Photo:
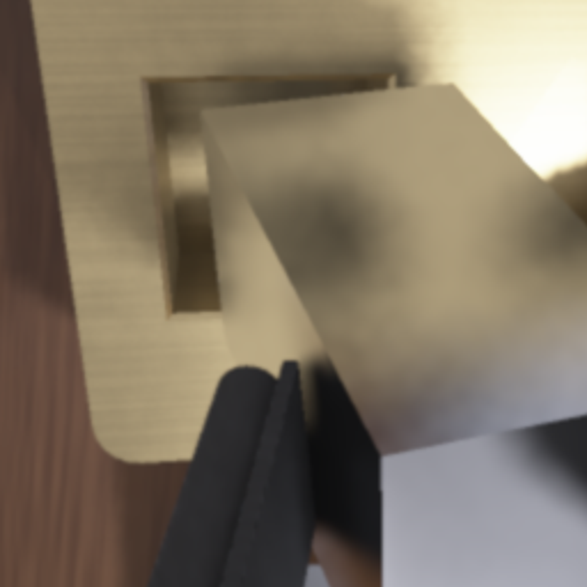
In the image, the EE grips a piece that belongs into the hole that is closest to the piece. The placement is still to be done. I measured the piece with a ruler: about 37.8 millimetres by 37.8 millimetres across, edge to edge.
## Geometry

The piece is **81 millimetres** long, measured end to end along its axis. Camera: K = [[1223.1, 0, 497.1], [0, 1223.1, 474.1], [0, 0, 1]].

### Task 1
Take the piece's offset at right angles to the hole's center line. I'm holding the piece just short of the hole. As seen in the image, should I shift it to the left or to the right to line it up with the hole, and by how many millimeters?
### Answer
To the left, 8.1 mm
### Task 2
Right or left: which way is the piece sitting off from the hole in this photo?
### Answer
right
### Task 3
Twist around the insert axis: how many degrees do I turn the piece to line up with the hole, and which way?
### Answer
1.9°, clockwise
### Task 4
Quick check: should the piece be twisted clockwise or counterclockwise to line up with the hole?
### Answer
clockwise
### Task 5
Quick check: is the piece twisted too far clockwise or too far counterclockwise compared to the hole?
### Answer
counterclockwise
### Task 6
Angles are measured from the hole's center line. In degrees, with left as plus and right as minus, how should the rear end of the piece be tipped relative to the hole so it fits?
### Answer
+11.1°
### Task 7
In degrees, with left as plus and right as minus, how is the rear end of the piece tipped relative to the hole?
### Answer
-11.1°
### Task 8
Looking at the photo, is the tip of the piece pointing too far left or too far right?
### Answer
It's pointing too far left.
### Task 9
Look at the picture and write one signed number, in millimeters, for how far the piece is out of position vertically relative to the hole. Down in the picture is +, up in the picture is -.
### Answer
-1.8 mm
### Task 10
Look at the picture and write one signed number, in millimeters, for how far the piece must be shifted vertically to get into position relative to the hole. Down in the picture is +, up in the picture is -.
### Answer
+1.8 mm
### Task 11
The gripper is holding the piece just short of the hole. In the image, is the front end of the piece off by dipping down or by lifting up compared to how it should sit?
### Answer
up
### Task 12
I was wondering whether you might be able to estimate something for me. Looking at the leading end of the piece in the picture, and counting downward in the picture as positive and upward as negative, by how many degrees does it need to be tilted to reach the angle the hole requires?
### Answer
+13.1°
